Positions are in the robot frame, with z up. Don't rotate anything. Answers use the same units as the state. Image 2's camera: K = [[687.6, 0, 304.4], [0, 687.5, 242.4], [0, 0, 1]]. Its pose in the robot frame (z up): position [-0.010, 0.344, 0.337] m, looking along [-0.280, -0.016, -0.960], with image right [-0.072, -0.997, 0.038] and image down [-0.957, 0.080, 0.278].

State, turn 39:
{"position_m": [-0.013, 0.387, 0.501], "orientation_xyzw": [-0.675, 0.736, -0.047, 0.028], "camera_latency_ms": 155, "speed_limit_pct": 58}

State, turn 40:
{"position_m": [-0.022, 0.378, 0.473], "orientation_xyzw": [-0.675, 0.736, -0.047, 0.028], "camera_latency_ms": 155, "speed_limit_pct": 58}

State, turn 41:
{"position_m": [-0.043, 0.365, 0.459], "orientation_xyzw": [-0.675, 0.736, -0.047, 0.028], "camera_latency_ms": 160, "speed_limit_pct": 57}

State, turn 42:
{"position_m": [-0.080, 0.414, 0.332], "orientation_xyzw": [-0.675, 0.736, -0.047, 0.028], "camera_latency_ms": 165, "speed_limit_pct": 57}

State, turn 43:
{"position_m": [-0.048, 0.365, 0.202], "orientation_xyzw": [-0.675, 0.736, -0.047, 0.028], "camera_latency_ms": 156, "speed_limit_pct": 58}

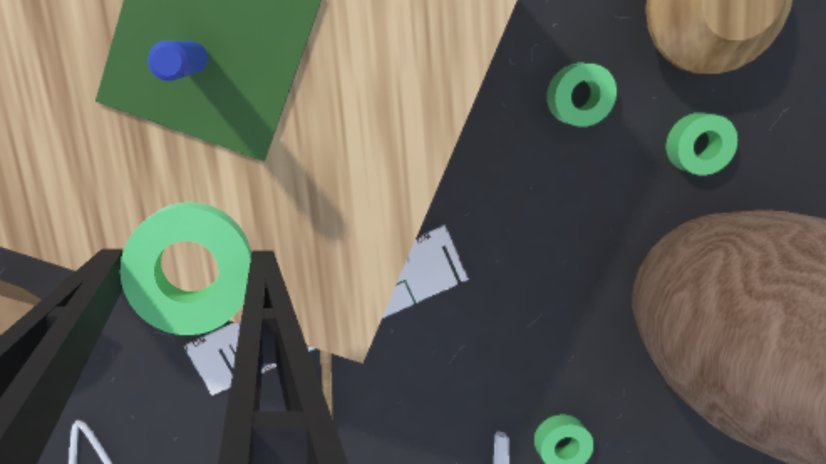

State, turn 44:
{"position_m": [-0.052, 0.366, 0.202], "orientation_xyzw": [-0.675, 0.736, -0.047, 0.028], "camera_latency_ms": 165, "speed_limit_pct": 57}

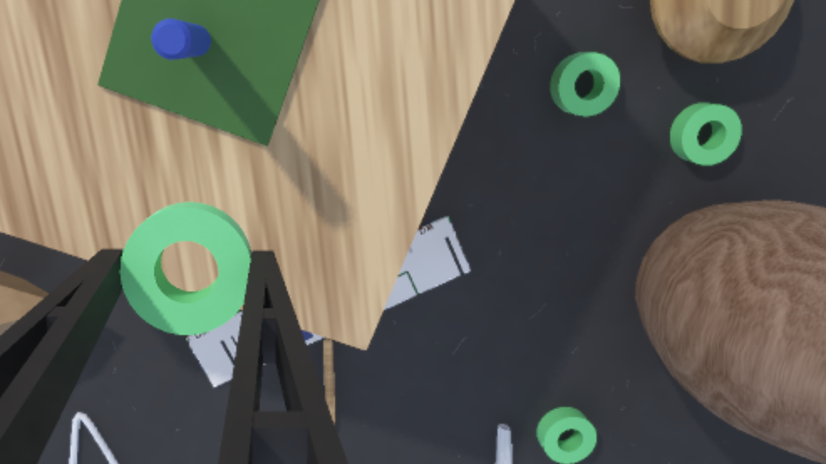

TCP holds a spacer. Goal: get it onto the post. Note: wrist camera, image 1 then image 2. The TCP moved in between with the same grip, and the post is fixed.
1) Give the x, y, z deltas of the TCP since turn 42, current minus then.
[0.028, -0.048, -0.130]
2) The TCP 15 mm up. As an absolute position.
[-0.052, 0.366, 0.217]
